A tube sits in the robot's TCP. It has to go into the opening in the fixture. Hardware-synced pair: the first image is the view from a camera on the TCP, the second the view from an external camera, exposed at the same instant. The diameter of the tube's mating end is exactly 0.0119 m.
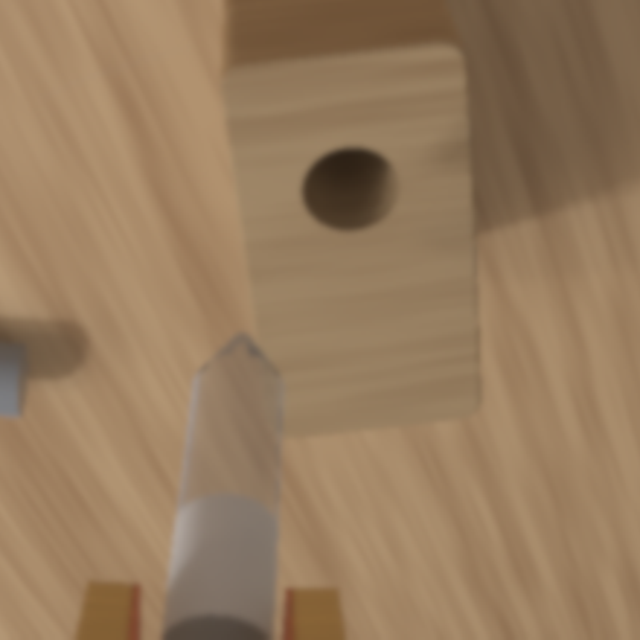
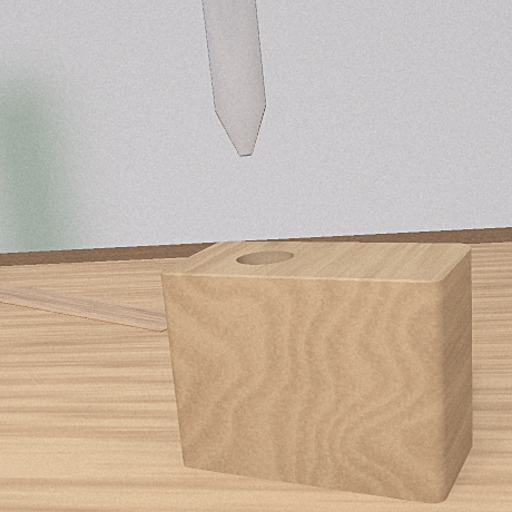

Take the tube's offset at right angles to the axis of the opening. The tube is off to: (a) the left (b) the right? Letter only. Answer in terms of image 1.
a

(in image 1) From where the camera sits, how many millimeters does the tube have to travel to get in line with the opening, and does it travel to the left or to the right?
17.2 mm, to the right

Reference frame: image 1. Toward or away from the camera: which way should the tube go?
Toward the camera

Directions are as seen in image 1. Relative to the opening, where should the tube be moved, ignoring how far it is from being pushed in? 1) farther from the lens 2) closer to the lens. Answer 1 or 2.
2

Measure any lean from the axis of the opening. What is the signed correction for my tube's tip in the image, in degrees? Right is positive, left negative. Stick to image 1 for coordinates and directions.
-3°

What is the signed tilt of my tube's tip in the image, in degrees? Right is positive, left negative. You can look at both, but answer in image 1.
3°
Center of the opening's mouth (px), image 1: x=350, y=189
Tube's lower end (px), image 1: x=242, y=340
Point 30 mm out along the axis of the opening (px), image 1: x=366, y=301
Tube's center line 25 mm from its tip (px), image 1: x=232, y=460
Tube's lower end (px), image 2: x=245, y=155
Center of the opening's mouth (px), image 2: x=265, y=257
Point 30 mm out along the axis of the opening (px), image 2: x=255, y=141
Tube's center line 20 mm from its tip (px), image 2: x=235, y=65
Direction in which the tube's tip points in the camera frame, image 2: [0.12, 0.93, 0.34]
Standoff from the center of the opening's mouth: 28.7 mm
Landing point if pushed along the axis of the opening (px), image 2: x=255, y=275
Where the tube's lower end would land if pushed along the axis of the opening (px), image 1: x=242, y=231
